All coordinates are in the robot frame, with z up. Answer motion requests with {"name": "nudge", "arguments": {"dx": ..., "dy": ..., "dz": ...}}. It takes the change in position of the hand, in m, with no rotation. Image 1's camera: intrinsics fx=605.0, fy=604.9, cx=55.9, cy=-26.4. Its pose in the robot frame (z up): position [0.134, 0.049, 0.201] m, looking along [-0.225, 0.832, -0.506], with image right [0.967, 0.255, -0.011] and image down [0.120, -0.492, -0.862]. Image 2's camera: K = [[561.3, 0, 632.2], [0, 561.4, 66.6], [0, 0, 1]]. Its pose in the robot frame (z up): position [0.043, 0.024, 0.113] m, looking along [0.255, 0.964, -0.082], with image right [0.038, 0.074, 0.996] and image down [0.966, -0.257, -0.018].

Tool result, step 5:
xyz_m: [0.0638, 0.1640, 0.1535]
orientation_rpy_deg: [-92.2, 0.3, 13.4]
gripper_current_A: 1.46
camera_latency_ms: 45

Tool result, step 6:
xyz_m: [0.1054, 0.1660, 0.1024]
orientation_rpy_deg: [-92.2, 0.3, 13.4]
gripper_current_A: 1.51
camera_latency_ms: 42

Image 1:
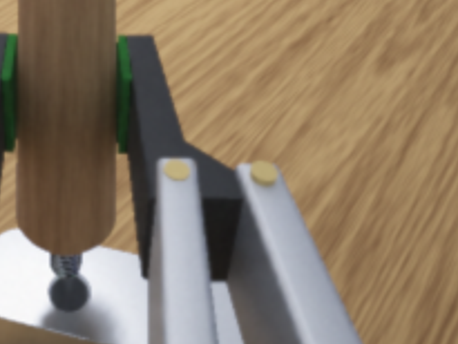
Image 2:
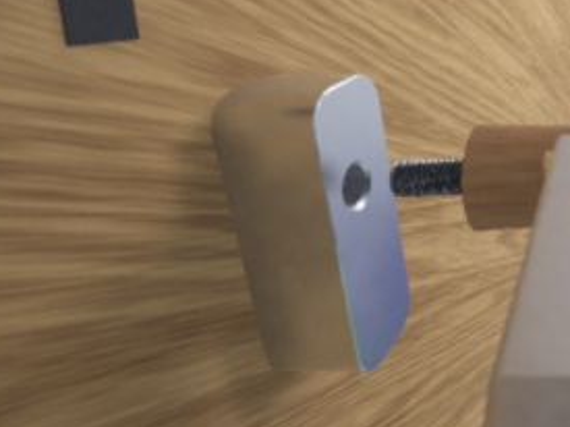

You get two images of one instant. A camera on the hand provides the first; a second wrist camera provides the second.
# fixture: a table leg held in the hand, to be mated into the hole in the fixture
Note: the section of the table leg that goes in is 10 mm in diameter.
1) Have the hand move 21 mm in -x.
{"name": "nudge", "arguments": {"dx": -0.0210, "dy": 0.0000, "dz": 0.0000}}

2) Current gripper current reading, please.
1.51 A
